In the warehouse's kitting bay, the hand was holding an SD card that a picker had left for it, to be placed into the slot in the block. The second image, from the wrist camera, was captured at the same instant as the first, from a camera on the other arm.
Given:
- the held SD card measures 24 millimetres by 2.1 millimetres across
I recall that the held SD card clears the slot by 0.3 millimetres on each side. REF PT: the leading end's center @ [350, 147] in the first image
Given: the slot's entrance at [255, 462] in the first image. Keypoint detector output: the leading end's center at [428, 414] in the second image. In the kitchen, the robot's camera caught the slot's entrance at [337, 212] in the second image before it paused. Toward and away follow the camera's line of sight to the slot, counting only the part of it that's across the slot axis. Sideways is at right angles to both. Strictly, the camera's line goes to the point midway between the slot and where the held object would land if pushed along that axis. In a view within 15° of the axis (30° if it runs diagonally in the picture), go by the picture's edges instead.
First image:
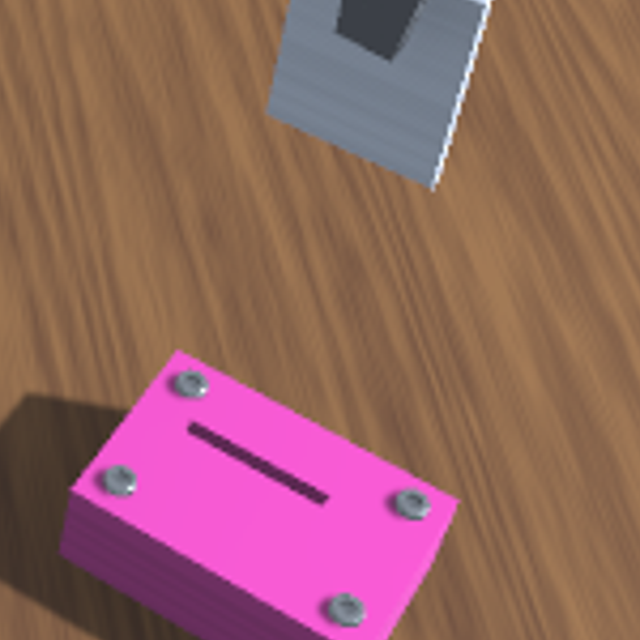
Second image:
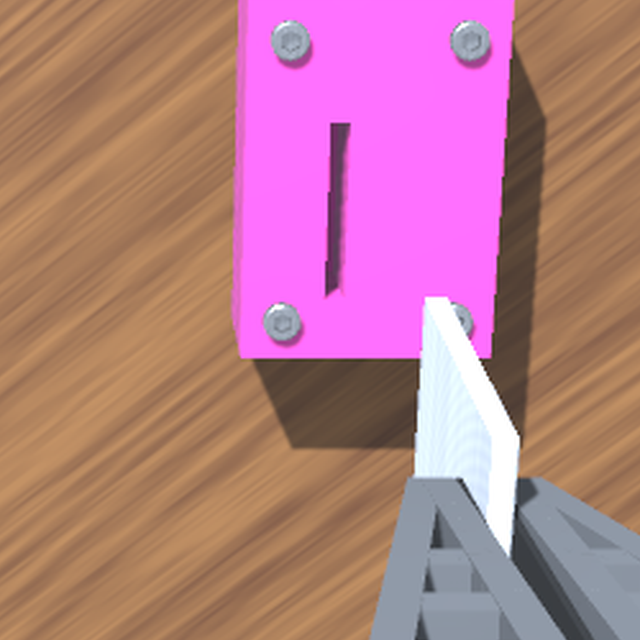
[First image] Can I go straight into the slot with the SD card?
Yes. It's lined up and straight, so guide it straight in.
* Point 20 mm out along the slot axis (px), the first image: [279, 384]
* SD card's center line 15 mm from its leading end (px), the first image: [371, 64]
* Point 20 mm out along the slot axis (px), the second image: [356, 256]
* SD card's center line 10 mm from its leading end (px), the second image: [446, 459]
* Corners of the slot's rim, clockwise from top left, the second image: [330, 122], [350, 122], [343, 299], [324, 299]
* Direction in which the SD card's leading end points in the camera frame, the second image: [0.00, -0.32, 0.95]
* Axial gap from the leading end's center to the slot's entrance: 71.3 mm
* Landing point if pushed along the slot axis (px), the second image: [338, 213]
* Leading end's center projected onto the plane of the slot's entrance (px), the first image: [254, 462]
